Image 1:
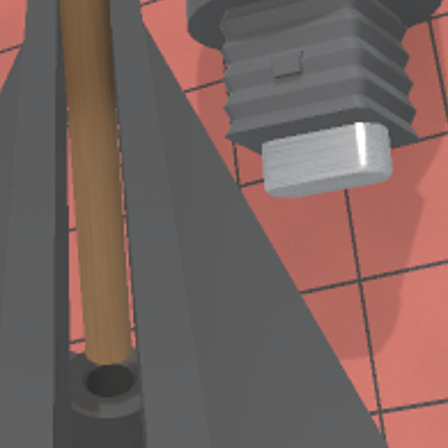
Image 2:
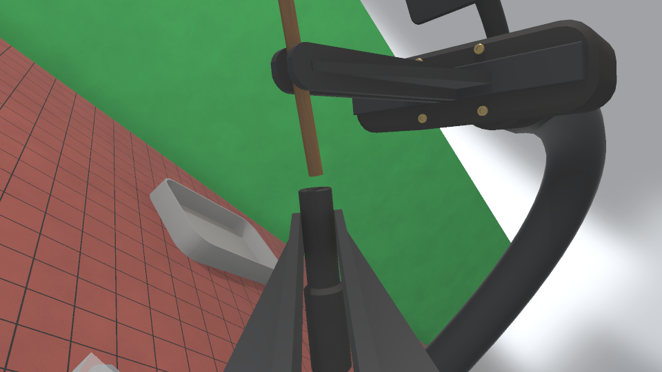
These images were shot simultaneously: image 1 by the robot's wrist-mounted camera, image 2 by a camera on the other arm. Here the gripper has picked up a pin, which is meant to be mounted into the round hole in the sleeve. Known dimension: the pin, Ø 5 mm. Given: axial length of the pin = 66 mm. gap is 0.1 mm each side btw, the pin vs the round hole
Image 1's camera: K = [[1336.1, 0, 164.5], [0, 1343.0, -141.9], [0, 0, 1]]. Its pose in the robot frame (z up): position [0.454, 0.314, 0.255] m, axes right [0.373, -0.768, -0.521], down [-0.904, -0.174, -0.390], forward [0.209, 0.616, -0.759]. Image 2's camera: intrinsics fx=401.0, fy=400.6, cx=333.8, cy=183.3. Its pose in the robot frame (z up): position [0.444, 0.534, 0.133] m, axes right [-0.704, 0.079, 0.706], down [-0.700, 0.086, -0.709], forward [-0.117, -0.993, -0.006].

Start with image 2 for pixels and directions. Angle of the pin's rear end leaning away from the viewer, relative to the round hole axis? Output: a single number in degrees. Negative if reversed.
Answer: -4
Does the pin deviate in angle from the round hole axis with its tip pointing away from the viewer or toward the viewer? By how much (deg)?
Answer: 4° away
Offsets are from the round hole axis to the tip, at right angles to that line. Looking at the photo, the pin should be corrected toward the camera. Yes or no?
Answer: Yes
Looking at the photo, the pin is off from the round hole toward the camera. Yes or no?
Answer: No
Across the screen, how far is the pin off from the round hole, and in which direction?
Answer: 0.8 mm to the right
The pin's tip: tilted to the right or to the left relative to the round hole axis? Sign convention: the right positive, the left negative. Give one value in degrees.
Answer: 4
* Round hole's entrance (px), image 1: (110, 377)
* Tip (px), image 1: (108, 350)
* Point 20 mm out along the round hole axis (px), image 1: (98, 218)
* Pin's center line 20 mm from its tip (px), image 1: (96, 176)
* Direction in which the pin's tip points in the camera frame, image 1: [0.05, 0.97, 0.22]
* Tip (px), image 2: (316, 175)
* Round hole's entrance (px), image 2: (314, 188)
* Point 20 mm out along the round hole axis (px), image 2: (309, 129)
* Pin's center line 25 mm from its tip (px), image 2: (303, 101)
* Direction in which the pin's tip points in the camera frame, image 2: [0.16, 0.97, 0.17]
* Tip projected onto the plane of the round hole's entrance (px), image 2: (317, 188)
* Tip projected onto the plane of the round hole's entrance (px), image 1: (111, 385)
